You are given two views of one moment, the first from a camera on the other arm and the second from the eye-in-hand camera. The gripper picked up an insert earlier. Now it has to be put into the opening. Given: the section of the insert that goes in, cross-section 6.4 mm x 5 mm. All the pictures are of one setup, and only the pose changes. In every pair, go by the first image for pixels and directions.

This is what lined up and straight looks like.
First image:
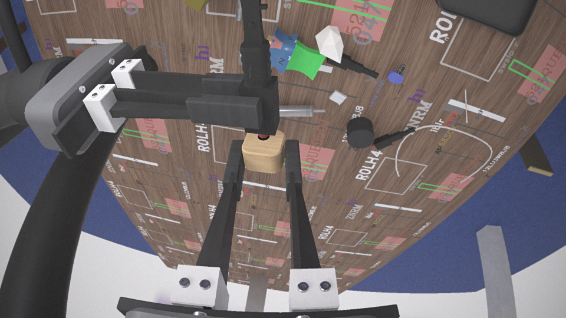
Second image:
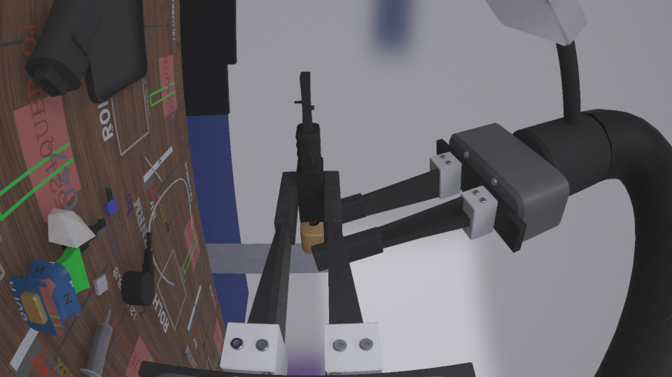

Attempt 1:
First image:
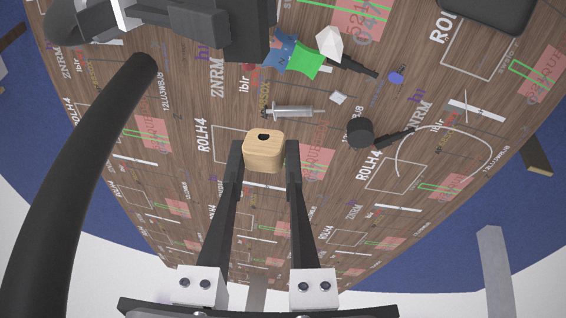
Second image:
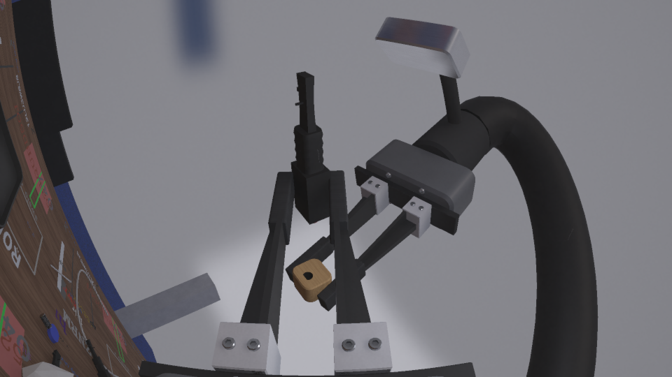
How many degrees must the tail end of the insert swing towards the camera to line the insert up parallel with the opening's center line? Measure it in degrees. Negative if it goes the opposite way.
0
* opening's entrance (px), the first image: (263, 136)

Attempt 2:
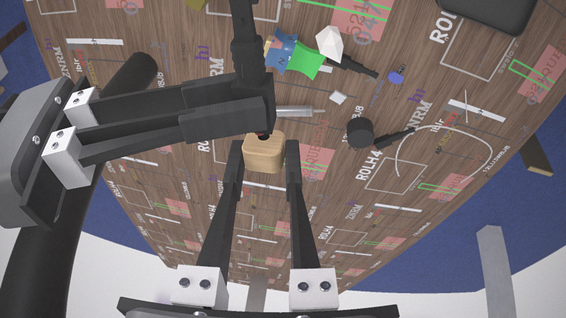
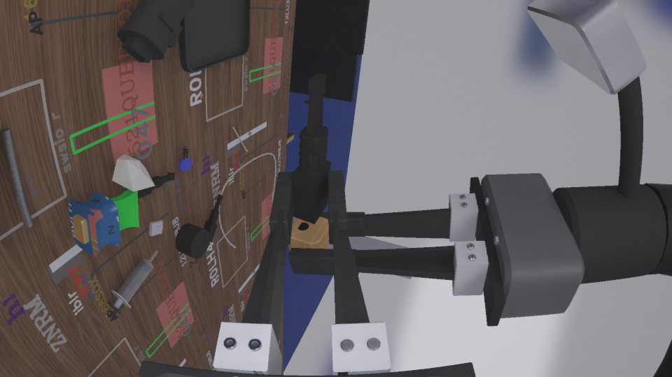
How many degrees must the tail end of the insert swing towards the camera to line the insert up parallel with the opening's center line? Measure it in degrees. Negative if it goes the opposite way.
-5
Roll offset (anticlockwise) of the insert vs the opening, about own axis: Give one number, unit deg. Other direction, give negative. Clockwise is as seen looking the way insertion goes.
1
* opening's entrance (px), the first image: (263, 136)

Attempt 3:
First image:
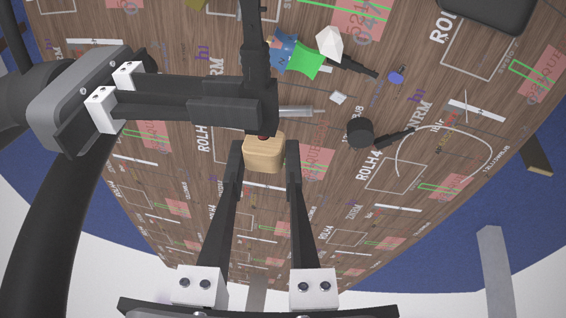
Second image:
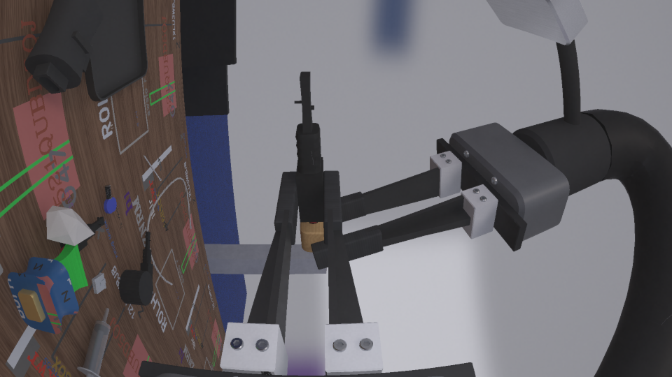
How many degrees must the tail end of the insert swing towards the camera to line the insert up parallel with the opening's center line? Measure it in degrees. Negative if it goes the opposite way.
0
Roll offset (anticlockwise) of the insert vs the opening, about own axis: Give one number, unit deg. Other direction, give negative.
0
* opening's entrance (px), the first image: (263, 136)

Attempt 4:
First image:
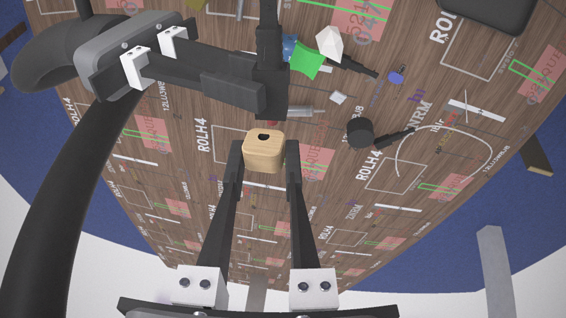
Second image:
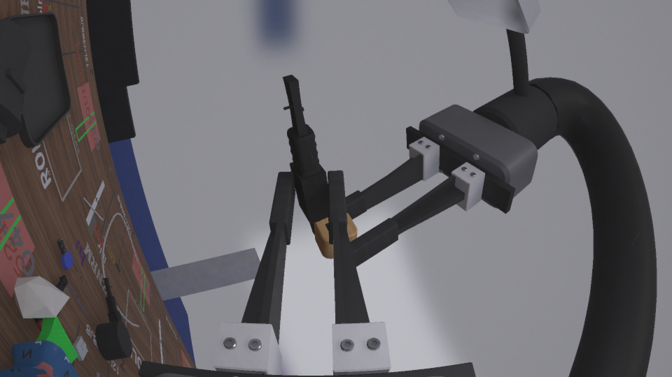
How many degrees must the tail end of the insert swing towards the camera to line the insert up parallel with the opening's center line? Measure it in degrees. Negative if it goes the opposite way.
6
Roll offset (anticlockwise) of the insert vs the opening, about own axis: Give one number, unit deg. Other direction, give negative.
5
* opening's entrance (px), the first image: (263, 136)

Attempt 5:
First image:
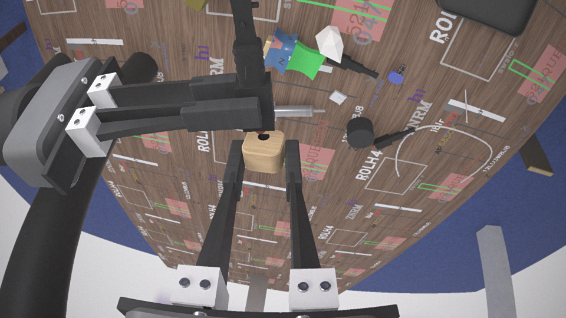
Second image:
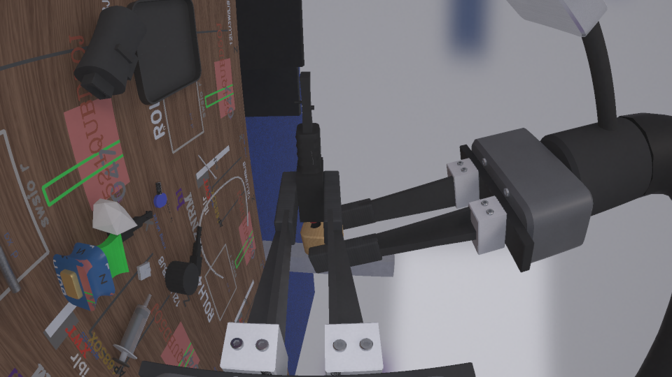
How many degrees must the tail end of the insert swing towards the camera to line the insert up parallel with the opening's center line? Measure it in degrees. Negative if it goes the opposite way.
-5
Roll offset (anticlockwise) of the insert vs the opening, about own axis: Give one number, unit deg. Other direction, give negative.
12
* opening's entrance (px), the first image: (263, 136)
